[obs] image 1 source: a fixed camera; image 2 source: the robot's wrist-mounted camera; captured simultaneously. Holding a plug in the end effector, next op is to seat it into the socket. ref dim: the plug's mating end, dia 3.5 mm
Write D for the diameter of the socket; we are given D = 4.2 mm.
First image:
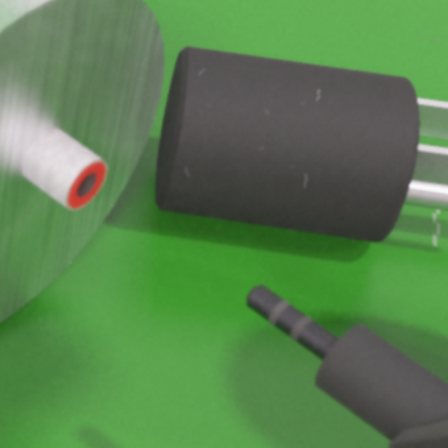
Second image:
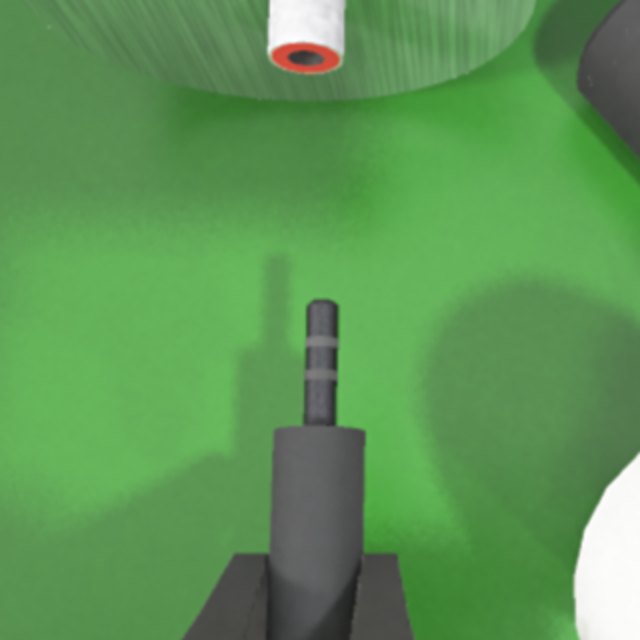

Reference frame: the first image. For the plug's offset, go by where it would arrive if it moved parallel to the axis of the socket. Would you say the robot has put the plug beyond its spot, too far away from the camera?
Yes
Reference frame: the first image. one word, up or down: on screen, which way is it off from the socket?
up
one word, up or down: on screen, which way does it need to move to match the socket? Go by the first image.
down
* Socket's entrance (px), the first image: (86, 185)
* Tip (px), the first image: (252, 293)
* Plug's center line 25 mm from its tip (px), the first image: (413, 408)
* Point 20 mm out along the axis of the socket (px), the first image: (196, 264)
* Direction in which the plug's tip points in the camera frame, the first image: [-0.67, -0.53, 0.52]
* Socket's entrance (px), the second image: (305, 58)
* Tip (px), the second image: (323, 301)
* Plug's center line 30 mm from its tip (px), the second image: (315, 586)
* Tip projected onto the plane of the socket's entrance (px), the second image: (329, 61)
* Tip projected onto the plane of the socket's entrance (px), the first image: (97, 183)
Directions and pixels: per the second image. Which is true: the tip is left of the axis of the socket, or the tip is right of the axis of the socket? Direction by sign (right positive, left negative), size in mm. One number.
2.6
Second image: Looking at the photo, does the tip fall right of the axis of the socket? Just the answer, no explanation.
Yes
